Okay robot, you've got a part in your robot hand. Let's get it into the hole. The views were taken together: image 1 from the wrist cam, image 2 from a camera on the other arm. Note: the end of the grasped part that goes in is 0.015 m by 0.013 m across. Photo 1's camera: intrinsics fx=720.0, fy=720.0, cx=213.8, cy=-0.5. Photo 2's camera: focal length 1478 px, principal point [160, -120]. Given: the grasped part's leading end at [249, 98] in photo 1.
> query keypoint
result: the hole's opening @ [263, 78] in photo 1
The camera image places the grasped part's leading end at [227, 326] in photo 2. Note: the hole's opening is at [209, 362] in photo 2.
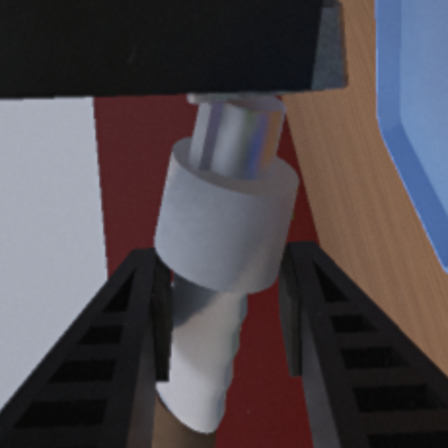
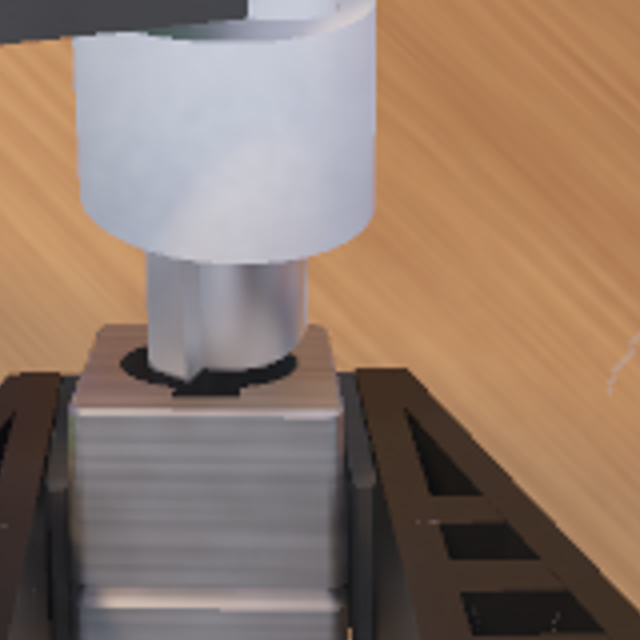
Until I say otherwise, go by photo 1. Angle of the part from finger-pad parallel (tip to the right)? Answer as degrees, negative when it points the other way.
14
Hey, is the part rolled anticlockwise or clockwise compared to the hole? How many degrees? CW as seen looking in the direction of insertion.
32° clockwise
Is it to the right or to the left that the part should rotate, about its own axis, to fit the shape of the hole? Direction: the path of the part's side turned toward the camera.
left
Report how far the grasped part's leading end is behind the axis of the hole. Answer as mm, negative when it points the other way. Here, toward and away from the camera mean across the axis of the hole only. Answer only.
1.5
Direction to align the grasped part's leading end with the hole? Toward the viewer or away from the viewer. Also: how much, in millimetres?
1.5 mm toward
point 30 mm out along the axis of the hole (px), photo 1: [279, 245]
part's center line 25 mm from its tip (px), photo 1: [220, 233]
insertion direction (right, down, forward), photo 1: [-0.10, -0.98, -0.17]
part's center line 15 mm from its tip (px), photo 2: [224, 157]
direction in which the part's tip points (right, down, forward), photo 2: [0.03, 0.97, 0.26]
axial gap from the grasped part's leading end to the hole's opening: 3.7 mm
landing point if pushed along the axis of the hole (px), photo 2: [227, 372]
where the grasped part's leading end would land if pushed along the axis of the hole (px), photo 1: [247, 77]
